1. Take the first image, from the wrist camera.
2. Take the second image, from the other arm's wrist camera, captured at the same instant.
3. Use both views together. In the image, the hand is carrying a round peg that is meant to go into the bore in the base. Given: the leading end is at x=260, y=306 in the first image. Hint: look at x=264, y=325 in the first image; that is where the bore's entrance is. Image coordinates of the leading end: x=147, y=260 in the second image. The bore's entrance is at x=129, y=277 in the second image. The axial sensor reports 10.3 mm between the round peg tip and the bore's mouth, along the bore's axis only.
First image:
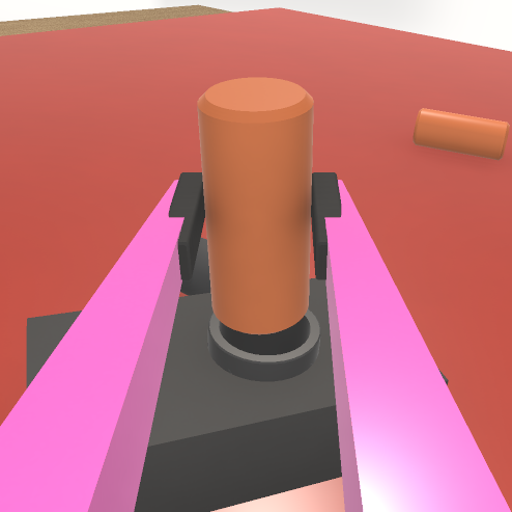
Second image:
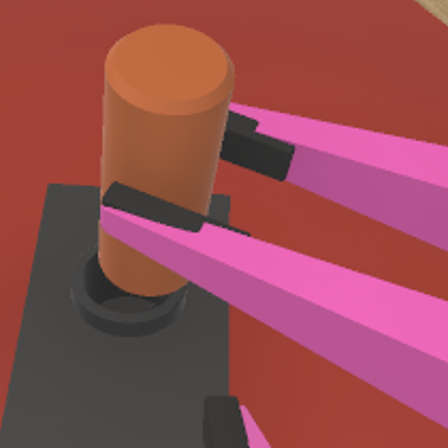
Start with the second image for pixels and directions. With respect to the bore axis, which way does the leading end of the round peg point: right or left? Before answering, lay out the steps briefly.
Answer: Leading end at x=147, y=260
50 mm back along its center line: x=166, y=101
If it were straight, that would be at x=157, y=85
The difference has a component of 9.6 px right
At about 4.86 px/mm, that's 9.6 / 4.86 = 2.0 mm
Its top leans asin(2.0 / 50) = 2° that way, so its leading end points left
Answer: Left
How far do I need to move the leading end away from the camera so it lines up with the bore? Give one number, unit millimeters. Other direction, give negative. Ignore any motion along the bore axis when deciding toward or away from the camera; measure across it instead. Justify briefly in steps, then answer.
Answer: The second image: leading end at x=147, y=260, bore at x=129, y=277
The first image: leading end at x=260, y=306, bore at x=264, y=325
Let g be the gap along the axis, d the offset away from the second image's camera, and s the offset to the right in the second image
s ≈ 4.7 mm
In the second image it looks 4.5 mm out along the axis: 0.7 g + 0.72 d - 0.01 s = 4.5
In the first image it looks -1.5 mm across the axis (right is positive): 0.92 d + 0.4 s = -1.5
Solving: g = 10.3 mm, d = -3.7 mm
Answer: +3.7
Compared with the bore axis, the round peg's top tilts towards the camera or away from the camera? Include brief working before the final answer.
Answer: If it were straight, the round peg would be seen about 45° from end-on
It's seen about 40° from end-on
Its top leans 45 - 40 = 5° towards the camera, so its leading end points away from the camera
Answer: Towards
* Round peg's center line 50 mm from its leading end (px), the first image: x=256, y=132
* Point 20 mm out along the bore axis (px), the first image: x=269, y=264
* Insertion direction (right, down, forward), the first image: [-0.08, 0.90, 0.42]
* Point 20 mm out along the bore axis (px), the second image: x=130, y=221
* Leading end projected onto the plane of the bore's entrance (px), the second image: x=146, y=288
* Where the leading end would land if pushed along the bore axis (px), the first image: x=258, y=337
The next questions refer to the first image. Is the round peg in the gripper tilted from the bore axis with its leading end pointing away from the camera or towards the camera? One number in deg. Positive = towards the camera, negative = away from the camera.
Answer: -4
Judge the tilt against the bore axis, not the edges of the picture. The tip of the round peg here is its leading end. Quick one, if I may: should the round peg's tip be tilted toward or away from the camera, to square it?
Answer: Toward
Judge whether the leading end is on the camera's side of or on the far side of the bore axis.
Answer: Camera's side
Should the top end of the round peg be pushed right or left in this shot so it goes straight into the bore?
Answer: Right.
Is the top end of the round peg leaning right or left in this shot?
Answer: Left.
